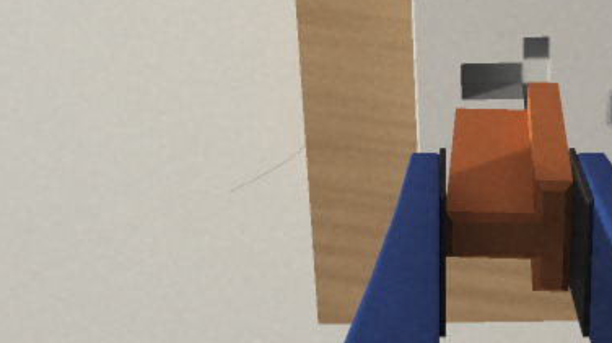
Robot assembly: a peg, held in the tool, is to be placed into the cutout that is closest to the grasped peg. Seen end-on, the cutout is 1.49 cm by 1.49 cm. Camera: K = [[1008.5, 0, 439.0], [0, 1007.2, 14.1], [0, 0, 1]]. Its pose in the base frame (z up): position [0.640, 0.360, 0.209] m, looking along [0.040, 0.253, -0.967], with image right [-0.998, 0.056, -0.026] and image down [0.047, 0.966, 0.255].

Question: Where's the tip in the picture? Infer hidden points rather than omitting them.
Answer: [505, 126]
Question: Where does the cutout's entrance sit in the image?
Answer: [505, 81]
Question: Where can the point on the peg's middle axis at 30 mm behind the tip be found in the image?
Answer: [507, 230]
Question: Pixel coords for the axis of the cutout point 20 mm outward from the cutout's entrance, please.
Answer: [511, 124]
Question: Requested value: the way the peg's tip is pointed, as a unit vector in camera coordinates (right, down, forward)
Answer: [0.06, -0.31, 0.95]
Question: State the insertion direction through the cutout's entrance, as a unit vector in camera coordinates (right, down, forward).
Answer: [0.03, -0.25, 0.97]
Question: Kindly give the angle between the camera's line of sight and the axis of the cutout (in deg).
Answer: 19 degrees
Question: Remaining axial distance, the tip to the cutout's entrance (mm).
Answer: 19.8 mm
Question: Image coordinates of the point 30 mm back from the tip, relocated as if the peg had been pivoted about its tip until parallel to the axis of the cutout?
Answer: [515, 218]
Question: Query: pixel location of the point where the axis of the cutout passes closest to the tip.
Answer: [511, 124]
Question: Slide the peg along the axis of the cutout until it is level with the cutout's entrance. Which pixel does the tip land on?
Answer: [501, 82]
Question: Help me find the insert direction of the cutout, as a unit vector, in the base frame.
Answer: [0.00, 0.00, -1.00]
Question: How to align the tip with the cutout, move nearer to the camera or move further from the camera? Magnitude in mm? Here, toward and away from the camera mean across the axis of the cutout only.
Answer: nearer, 0.2 mm
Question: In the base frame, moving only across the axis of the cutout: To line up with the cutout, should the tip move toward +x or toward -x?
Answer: -x
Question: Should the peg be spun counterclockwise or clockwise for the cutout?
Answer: Counterclockwise
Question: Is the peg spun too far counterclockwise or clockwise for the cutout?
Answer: Clockwise
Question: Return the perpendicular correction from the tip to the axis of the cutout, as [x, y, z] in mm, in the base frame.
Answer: [-0.8, -0.3, 0.0]
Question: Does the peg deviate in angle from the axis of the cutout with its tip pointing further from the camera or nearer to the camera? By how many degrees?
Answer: nearer, 3 degrees
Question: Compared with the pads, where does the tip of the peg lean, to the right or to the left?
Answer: right
